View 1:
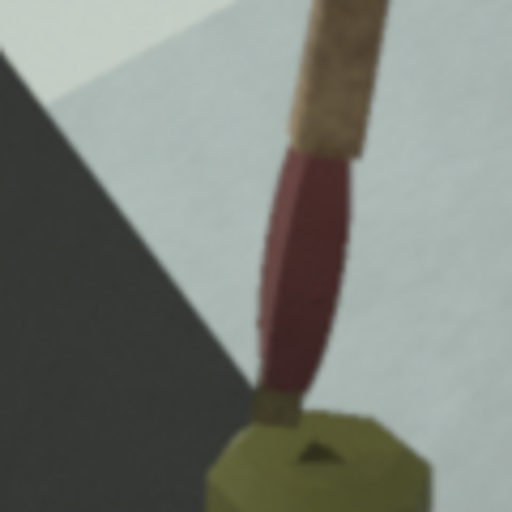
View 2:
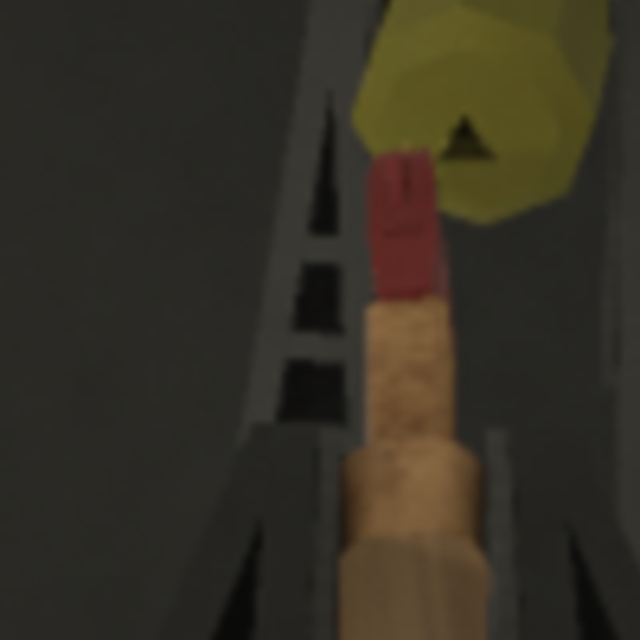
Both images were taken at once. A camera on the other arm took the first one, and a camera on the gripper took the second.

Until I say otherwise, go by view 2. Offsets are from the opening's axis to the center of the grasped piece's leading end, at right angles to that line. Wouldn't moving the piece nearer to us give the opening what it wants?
Yes
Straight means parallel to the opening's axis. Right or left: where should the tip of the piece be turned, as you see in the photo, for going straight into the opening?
right
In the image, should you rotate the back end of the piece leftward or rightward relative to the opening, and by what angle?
Leftward, 9°
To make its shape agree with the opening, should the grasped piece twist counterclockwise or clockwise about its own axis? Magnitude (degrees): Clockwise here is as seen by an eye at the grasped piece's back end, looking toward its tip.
Hard to tell from this view: probably between 23° clockwise and 9° counterclockwise. A closer look or another angle would help.
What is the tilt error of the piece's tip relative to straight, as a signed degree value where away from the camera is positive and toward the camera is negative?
+3°
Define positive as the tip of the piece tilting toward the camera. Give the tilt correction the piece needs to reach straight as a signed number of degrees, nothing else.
3
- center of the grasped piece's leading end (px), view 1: [272, 420]
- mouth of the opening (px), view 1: [319, 454]
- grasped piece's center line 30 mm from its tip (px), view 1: [334, 90]
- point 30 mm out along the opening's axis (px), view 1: [320, 127]
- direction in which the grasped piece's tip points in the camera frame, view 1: [-0.17, 0.90, 0.40]
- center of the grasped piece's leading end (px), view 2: [409, 168]
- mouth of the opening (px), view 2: [466, 146]
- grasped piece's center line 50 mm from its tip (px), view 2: [412, 553]
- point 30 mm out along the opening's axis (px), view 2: [403, 350]
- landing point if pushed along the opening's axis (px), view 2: [416, 146]
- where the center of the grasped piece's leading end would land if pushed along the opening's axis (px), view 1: [273, 455]
